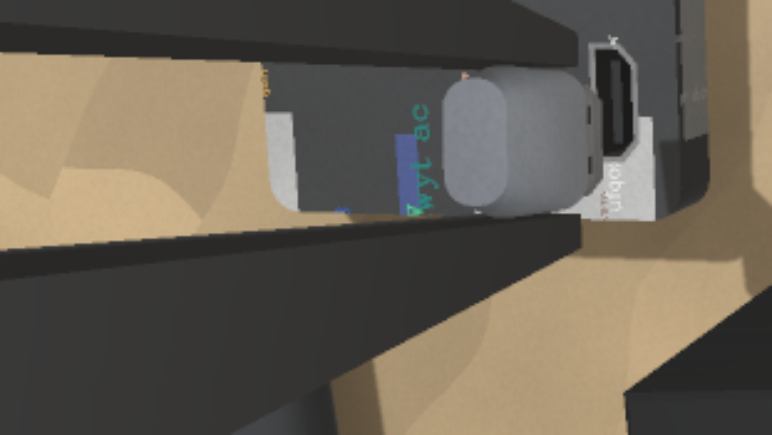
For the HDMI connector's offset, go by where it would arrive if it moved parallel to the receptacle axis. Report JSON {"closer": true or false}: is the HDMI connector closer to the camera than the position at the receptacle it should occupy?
{"closer": true}
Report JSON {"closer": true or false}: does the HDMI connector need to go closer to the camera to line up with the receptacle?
{"closer": false}
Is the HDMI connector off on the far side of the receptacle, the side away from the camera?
No
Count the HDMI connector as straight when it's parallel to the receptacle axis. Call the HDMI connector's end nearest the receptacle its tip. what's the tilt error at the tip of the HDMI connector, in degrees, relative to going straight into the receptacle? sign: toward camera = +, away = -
-4°
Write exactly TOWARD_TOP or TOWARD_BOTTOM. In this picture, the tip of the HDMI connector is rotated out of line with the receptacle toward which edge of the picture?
TOWARD_BOTTOM
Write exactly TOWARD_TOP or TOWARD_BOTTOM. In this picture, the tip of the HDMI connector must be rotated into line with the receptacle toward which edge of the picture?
TOWARD_TOP
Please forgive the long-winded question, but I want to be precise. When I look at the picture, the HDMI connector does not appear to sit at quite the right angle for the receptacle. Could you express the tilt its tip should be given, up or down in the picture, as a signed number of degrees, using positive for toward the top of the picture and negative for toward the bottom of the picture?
+6°
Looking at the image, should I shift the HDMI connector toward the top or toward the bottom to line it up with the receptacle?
Shift it toward the top of the image.
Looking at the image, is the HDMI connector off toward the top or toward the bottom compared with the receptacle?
It's off toward the bottom of the image.
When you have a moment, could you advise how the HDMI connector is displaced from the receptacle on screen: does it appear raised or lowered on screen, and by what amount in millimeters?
Lowered, 3.8 mm
